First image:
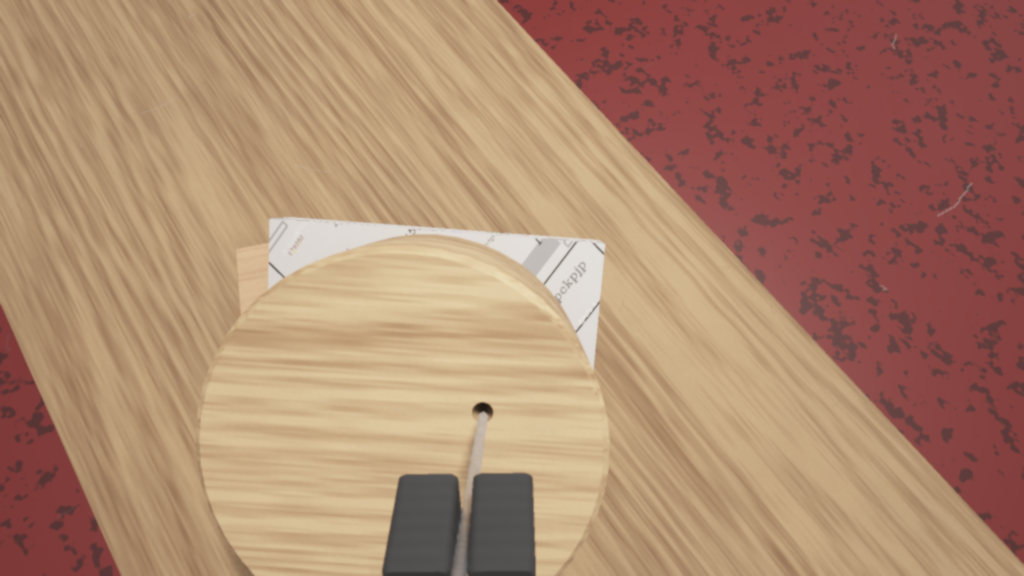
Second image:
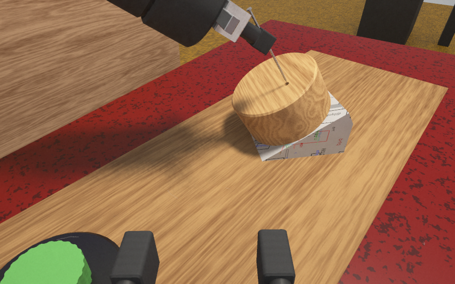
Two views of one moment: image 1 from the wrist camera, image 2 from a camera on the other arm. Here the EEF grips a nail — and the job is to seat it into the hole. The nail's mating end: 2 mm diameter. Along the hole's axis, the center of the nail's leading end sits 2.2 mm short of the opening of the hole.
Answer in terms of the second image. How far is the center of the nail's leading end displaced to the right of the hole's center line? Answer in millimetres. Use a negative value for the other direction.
0.8
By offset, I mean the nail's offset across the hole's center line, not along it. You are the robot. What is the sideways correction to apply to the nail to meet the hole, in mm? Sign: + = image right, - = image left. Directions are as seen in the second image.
-0.8 mm
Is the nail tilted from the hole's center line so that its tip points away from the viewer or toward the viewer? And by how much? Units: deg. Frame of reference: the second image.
toward, 0.2 deg
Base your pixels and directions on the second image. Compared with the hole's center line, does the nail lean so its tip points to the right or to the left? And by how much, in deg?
right, 0.3 deg
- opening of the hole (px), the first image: [482, 412]
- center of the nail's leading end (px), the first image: [483, 412]
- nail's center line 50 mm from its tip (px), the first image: [464, 536]
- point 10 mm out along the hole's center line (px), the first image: [480, 428]
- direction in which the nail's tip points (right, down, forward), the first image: [0.01, -0.14, 0.99]
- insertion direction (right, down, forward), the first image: [0.00, -0.14, 0.99]
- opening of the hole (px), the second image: [286, 83]
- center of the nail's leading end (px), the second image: [286, 81]
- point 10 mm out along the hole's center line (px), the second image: [282, 75]
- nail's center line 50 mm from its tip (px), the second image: [263, 37]
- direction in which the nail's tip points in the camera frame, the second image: [0.50, 0.63, 0.60]
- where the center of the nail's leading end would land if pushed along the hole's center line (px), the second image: [287, 83]
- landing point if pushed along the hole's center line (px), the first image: [484, 409]
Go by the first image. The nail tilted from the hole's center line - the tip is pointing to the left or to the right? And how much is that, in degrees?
right, 0.2 deg
